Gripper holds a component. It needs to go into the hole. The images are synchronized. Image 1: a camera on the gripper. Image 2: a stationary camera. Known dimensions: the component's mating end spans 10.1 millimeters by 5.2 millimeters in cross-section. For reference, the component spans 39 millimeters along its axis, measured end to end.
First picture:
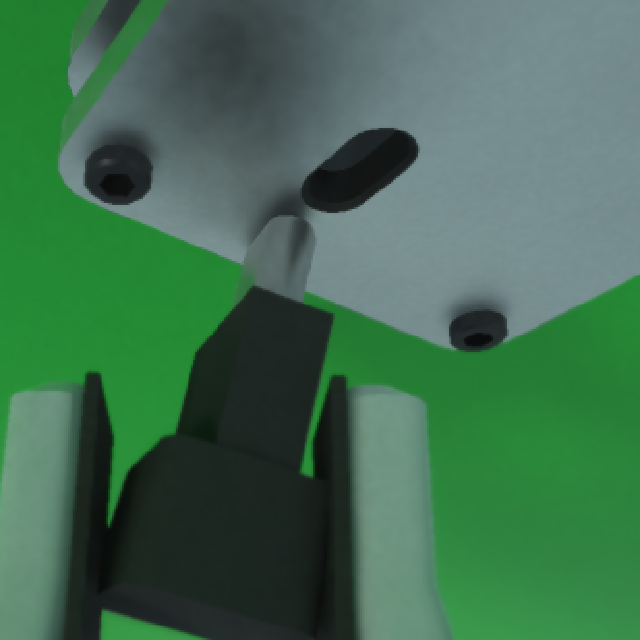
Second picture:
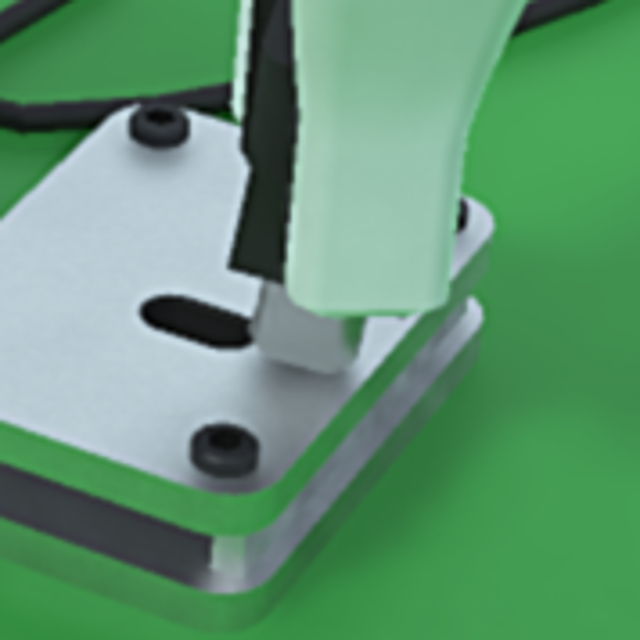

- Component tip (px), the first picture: (281, 240)
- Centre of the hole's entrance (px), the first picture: (357, 172)
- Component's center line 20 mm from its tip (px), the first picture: (238, 424)
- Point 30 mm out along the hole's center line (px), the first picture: (368, 481)
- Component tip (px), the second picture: (302, 349)
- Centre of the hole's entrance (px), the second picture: (199, 322)
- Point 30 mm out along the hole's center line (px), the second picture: (221, 40)
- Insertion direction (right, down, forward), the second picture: [-0.01, 0.88, 0.47]
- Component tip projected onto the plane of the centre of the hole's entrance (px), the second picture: (301, 357)
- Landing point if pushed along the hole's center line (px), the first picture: (281, 232)
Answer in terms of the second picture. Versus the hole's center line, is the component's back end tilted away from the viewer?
No
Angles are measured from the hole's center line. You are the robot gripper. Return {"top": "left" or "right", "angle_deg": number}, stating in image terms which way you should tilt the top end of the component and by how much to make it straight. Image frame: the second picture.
{"top": "left", "angle_deg": 6}
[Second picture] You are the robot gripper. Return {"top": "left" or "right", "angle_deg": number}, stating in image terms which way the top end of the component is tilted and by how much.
{"top": "right", "angle_deg": 6}
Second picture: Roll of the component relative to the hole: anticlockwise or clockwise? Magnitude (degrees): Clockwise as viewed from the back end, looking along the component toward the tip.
15 degrees anticlockwise
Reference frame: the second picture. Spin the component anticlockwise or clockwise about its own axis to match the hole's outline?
Clockwise
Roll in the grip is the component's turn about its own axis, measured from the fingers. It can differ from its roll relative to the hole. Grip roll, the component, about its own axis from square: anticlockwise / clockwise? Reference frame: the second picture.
Clockwise
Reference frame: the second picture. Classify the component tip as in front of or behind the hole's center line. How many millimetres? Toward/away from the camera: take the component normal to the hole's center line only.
4.2 mm in front
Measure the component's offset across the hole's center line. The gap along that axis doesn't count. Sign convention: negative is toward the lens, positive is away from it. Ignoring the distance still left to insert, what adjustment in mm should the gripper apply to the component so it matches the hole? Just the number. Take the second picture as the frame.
4.2
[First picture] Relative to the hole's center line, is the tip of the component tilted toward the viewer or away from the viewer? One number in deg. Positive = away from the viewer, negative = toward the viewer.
-3
